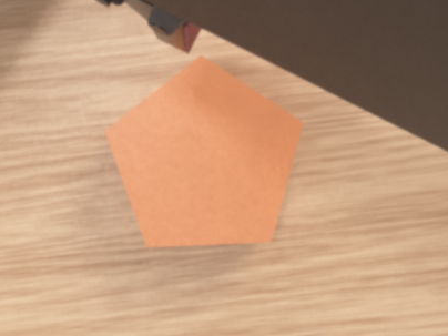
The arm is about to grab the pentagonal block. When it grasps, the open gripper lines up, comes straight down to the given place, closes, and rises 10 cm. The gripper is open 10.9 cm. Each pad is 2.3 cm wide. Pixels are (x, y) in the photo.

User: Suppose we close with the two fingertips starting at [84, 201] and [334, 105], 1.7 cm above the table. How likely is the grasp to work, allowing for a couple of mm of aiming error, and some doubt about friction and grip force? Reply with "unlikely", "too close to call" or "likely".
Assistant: too close to call
